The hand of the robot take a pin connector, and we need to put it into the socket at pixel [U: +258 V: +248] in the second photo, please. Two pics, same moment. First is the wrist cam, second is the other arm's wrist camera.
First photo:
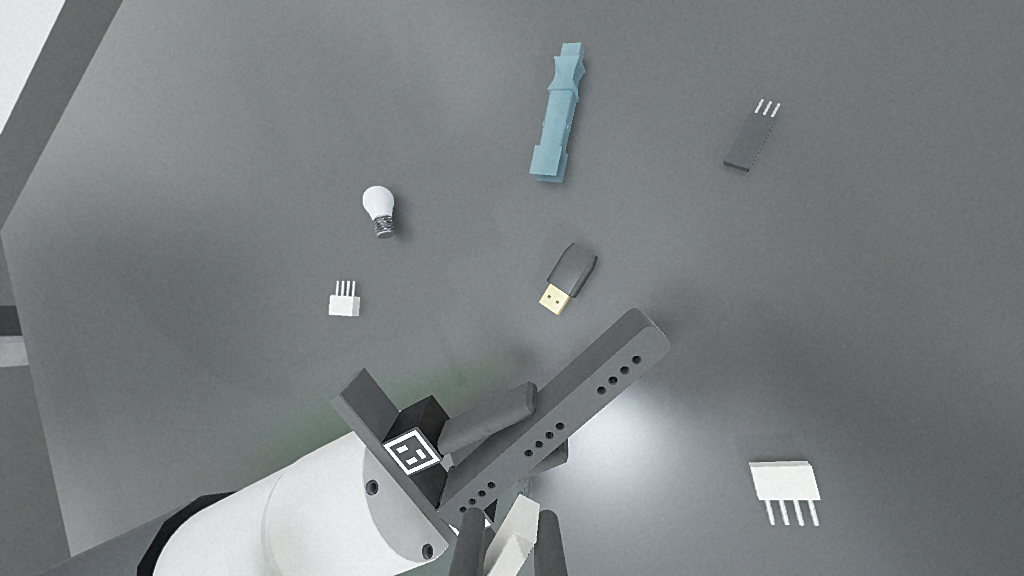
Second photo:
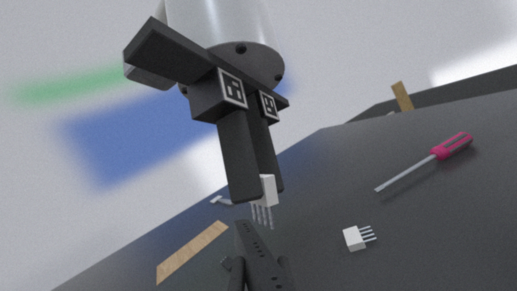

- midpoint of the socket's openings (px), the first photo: [544, 440]
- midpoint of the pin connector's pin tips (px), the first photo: [517, 500]
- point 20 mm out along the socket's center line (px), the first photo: [546, 484]
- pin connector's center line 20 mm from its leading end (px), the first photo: [507, 556]
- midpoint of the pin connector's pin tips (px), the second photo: [263, 224]
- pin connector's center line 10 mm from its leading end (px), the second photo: [260, 203]
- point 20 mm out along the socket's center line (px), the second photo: [257, 210]
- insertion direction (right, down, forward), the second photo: [0.03, 1.00, -0.07]
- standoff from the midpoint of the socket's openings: 17 mm
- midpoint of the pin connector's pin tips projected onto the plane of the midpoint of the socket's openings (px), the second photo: [264, 260]
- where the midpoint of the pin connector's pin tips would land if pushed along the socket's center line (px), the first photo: [518, 462]
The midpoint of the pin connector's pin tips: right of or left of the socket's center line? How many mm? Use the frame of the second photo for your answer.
right, 3 mm
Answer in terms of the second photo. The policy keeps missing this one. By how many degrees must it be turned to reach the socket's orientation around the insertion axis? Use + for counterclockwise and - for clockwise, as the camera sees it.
-17.7°
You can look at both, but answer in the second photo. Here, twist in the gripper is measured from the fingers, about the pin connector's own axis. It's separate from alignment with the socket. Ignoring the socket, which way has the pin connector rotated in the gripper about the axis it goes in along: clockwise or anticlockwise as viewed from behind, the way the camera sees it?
clockwise
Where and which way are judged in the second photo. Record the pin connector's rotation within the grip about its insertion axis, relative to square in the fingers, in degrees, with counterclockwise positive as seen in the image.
-24.5°
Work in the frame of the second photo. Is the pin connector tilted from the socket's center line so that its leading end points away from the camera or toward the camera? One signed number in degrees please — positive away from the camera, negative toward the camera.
1.9
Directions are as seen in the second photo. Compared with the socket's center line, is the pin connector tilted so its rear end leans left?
yes
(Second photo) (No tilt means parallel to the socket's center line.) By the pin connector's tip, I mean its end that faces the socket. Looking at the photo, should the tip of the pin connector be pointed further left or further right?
It should be pointed further left.
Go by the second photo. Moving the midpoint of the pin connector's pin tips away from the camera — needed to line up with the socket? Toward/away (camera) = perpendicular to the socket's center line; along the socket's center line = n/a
yes
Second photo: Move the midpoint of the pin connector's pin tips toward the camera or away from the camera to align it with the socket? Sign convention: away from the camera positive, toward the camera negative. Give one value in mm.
12
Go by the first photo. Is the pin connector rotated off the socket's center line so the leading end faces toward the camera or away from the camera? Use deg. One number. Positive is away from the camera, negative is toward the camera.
5.2
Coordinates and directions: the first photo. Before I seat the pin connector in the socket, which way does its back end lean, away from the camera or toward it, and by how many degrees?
Toward the camera, by 5.2 degrees.
